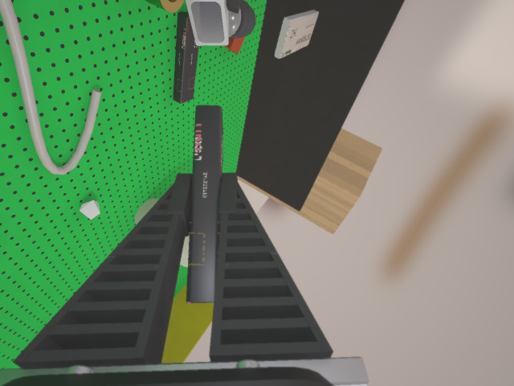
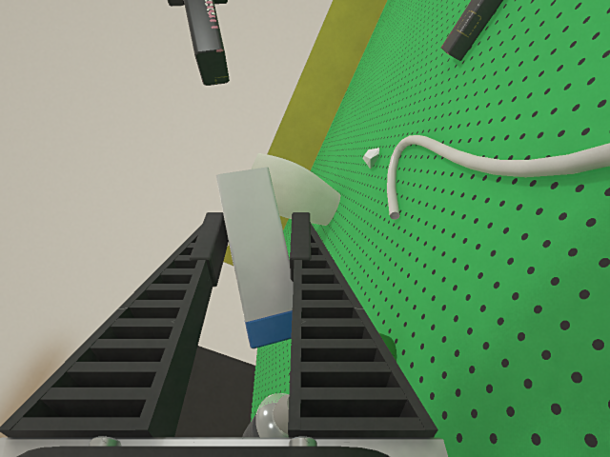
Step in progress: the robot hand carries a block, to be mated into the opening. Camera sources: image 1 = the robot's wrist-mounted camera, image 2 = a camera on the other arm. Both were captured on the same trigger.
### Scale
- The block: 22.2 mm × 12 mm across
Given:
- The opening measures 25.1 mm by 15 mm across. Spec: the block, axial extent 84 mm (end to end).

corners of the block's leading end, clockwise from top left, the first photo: (196, 104), (220, 105), (222, 129), (200, 129)
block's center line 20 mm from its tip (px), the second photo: (205, 29)
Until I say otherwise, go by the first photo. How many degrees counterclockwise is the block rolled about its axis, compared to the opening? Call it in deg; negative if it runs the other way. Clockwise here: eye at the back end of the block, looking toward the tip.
-4
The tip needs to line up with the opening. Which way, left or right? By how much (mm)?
2.4 mm left
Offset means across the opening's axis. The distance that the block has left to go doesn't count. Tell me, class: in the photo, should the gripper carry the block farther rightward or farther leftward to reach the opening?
It should carry it farther leftward.
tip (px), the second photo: (213, 69)
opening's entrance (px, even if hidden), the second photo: (242, 184)
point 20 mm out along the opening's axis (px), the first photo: (207, 54)
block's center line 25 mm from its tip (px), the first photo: (208, 165)
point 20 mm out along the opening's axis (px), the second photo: (232, 137)
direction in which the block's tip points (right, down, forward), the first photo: [-0.02, -0.95, 0.30]
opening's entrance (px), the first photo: (208, 23)
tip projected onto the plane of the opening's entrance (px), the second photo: (238, 188)
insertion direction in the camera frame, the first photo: [-0.02, -0.95, 0.30]
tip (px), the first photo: (210, 118)
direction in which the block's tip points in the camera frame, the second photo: [0.23, 0.96, -0.16]
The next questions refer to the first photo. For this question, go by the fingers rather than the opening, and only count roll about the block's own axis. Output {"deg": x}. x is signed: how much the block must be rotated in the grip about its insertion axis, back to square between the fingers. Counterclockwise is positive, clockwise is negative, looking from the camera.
{"deg": 3}
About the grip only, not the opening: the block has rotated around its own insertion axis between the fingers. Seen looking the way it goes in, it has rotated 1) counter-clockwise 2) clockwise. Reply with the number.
2
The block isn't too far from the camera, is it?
Yes, it is.
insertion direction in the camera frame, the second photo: [0.23, 0.96, -0.16]
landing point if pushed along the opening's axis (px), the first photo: (212, 31)
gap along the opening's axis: 54.2 mm
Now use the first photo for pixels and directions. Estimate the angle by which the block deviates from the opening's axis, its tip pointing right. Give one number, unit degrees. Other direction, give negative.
0
